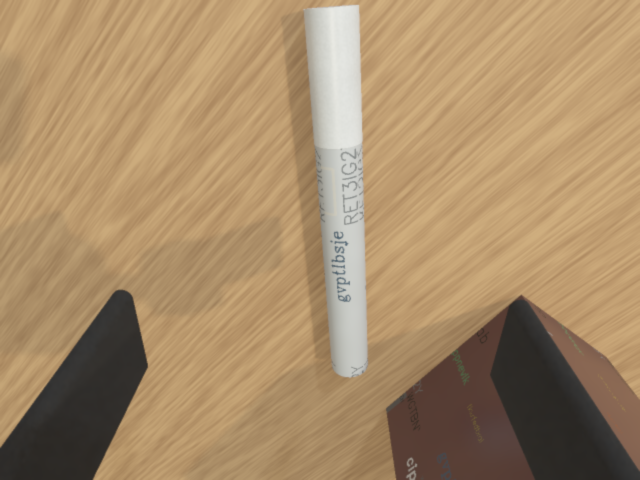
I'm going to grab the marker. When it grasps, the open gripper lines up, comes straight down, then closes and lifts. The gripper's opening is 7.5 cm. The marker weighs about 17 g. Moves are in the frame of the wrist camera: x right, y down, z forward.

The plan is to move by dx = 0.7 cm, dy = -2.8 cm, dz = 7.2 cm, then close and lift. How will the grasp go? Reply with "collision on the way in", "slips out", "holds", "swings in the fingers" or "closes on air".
holds

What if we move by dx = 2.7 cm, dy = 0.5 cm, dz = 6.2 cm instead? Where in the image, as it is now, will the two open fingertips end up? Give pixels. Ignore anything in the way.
[288, 309] and [503, 314]
